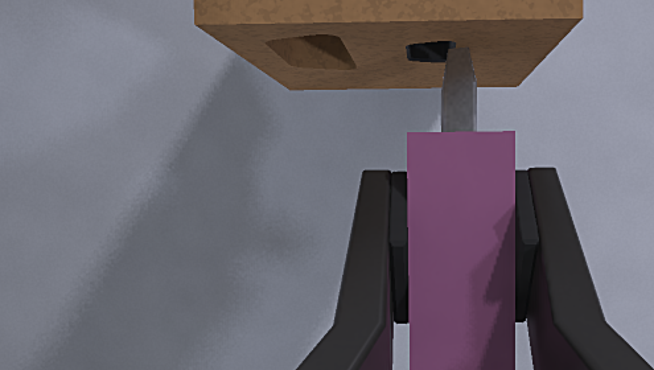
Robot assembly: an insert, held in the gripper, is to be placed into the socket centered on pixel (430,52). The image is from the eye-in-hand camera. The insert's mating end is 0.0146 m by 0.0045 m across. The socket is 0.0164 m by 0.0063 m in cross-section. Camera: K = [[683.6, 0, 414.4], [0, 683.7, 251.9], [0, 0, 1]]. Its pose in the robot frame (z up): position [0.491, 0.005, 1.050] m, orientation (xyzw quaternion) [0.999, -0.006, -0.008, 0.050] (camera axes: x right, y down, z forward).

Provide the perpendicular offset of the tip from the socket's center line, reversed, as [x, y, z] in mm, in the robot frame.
[-3.7, 0.0, -6.0]

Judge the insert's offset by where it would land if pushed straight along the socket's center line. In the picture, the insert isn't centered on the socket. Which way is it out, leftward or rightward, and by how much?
Rightward, 3.9 mm

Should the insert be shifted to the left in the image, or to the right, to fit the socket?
It should be shifted to the left.

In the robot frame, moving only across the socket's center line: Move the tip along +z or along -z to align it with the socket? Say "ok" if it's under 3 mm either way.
-z

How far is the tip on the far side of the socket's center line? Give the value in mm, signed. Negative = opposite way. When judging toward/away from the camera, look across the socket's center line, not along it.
-5.9

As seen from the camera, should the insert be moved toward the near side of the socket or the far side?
far

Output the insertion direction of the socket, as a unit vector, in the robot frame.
[0.00, 1.00, 0.00]

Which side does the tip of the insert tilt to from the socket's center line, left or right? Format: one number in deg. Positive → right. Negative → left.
0

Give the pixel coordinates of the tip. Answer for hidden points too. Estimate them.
[457, 53]

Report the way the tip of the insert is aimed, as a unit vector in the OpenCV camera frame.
[-0.01, -1.00, -0.09]

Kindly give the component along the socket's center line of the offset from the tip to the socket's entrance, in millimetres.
1.3

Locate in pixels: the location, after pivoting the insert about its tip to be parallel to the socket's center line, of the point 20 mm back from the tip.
[458, 195]

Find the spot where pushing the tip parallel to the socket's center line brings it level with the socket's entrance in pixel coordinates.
[457, 44]
